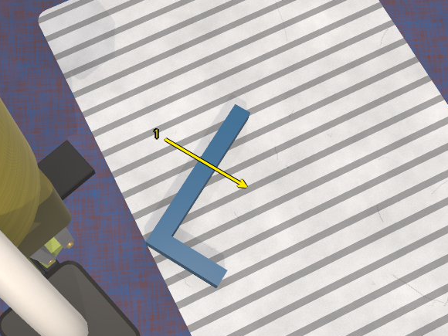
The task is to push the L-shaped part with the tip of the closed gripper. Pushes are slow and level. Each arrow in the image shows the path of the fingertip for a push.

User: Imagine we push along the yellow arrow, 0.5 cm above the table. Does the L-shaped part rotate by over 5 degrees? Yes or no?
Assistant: Yes
